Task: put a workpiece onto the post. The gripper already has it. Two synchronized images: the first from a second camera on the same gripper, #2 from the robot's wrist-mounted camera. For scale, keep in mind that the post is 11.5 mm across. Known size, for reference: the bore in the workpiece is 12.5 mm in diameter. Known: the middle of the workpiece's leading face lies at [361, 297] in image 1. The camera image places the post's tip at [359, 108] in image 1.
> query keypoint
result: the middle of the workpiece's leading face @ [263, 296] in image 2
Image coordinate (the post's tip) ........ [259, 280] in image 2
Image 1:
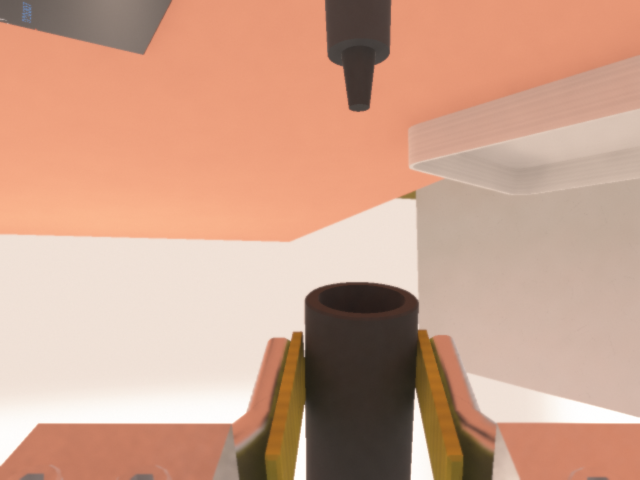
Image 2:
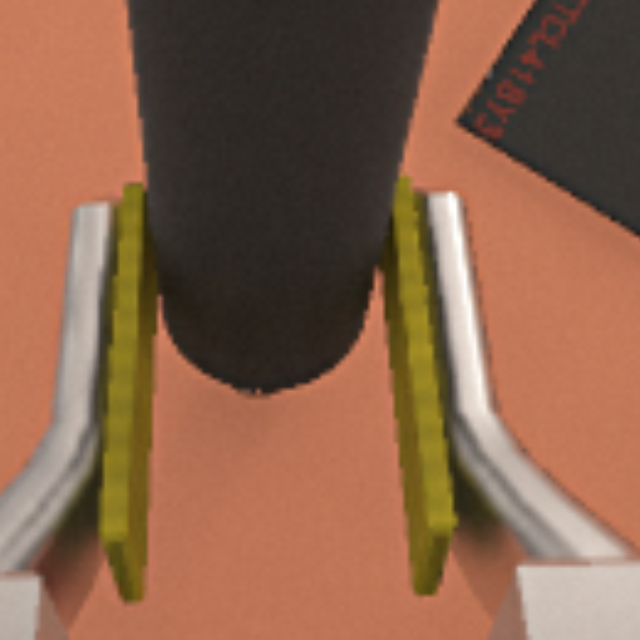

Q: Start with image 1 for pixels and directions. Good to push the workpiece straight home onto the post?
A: No. Tilt the workpiece's rear end 18.1° closer to the camera, pivoting on its leading end. Shift the workpiece 7 mm farther from the camera. Then push it straight on.

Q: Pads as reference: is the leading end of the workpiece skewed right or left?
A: Right
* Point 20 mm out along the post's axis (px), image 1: [360, 229]
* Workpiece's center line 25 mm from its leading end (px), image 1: [358, 452]
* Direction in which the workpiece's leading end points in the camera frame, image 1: [0.00, -0.98, -0.21]
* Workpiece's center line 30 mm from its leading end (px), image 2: [278, 47]
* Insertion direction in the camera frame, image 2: [0.01, 0.23, 0.97]
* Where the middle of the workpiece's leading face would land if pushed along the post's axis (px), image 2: [261, 344]
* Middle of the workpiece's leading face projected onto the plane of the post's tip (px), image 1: [359, 91]
